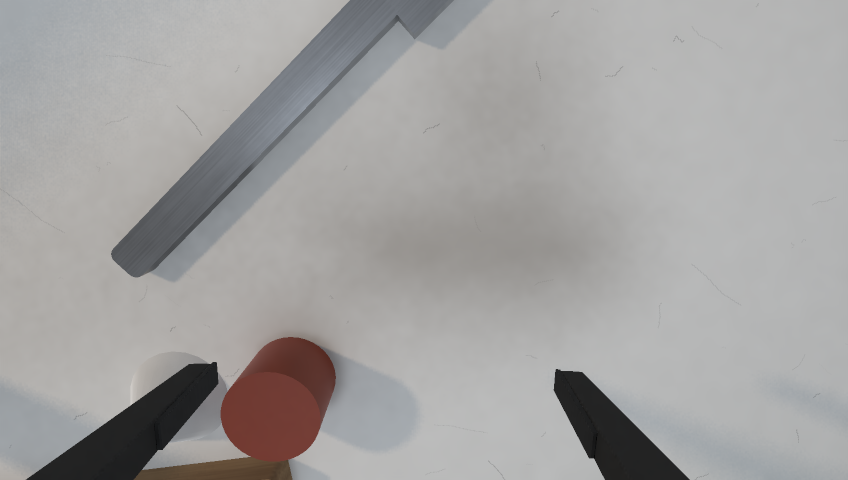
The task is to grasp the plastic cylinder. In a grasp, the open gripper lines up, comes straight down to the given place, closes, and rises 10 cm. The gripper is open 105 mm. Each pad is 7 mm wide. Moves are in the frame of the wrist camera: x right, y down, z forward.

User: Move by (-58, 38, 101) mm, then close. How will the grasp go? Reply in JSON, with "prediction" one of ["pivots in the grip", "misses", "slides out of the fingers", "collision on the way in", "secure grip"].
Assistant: {"prediction": "secure grip"}
